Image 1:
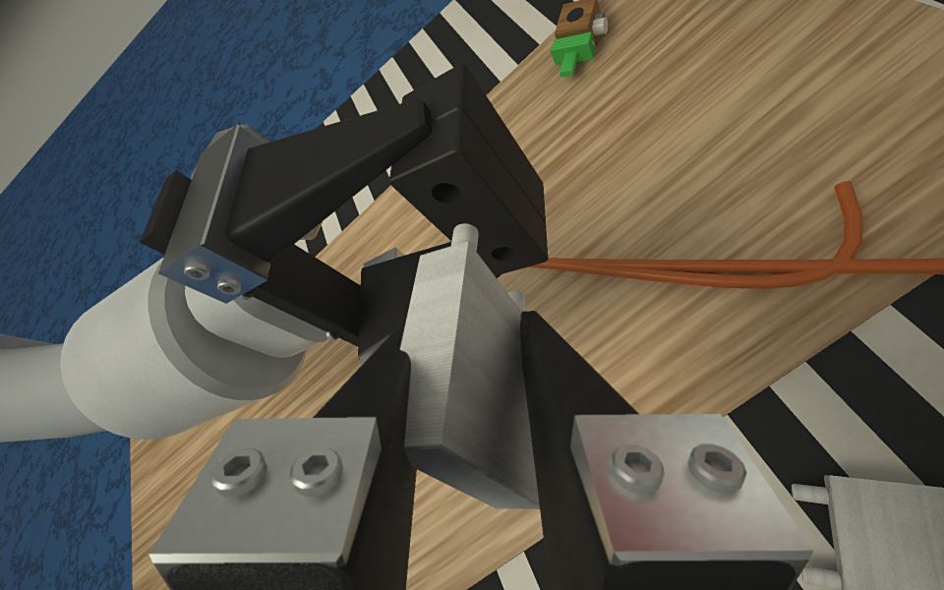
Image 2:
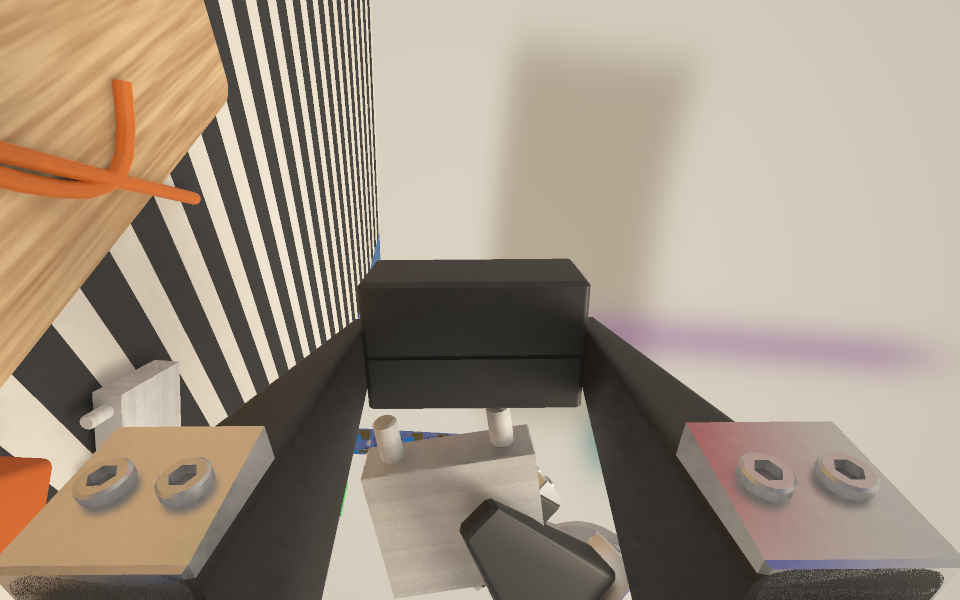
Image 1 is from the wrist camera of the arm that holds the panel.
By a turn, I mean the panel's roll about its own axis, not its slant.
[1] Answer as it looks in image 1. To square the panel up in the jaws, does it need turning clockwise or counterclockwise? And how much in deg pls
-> 28° clockwise
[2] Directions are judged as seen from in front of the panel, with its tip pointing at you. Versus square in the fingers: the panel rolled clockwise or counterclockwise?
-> clockwise
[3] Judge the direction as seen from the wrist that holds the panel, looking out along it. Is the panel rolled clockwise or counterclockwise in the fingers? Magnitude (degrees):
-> 28° counterclockwise
